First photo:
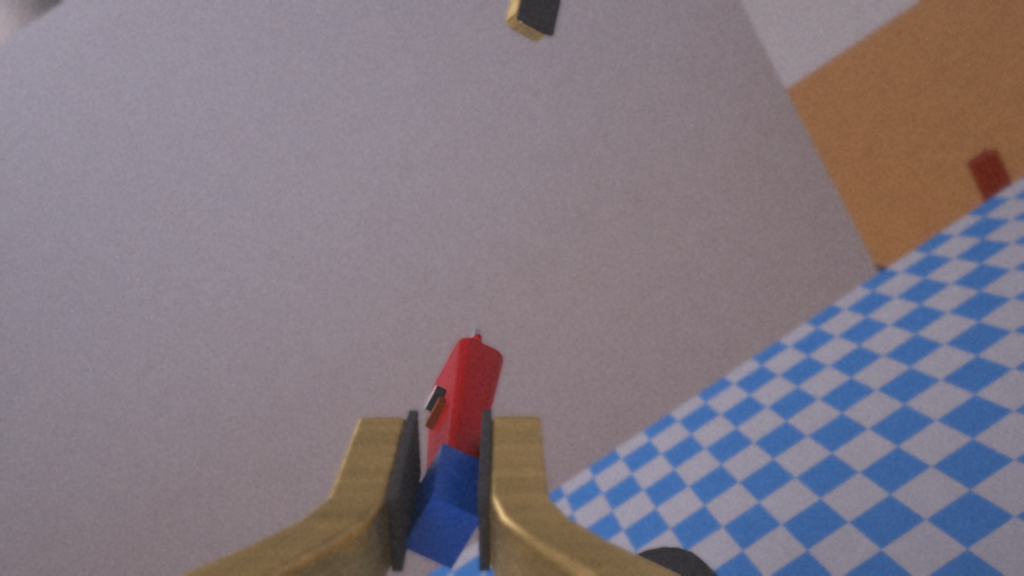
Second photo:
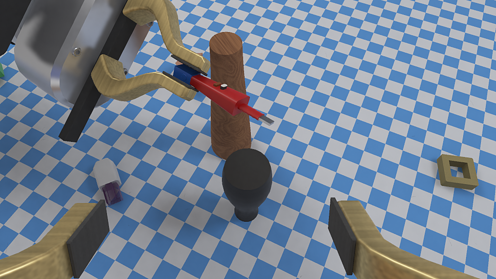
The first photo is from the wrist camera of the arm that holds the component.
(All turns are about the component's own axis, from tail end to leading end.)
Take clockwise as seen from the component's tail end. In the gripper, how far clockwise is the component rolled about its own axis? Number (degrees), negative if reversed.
28

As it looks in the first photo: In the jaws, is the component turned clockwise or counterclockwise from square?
Clockwise

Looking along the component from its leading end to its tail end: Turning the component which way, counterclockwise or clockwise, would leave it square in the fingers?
Clockwise

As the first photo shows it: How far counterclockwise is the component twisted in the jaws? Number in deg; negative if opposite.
-28
